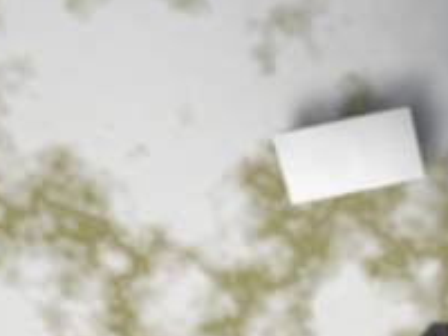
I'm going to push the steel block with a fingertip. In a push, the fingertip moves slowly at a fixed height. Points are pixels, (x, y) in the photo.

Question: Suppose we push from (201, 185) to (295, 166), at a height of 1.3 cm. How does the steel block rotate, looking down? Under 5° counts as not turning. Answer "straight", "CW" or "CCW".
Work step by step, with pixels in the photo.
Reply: In the photo, it goes mostly right.
The center of mass is at (354, 152).
The push's line passes through the center of mass.
Pushing right, through the center of mass, slides it with almost no turn.
Answer: straight
